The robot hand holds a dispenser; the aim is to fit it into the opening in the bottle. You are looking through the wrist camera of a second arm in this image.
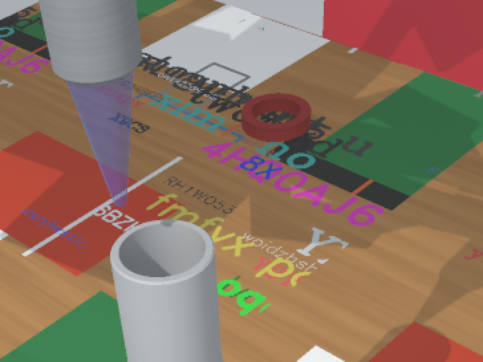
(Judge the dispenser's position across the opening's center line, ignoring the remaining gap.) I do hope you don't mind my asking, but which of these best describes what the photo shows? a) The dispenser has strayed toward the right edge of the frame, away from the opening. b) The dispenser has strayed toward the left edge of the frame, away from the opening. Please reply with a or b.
b
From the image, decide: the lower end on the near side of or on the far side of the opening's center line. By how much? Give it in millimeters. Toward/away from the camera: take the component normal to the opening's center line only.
Far side, 1 mm
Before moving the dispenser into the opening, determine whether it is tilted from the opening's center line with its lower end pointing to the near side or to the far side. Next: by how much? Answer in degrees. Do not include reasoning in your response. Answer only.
Far side, 1 degree
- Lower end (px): (120, 203)
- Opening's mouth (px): (162, 249)
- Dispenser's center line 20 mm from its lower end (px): (103, 98)
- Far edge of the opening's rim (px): (158, 224)
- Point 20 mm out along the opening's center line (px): (151, 153)
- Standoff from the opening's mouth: 10 mm
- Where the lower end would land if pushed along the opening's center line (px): (127, 250)
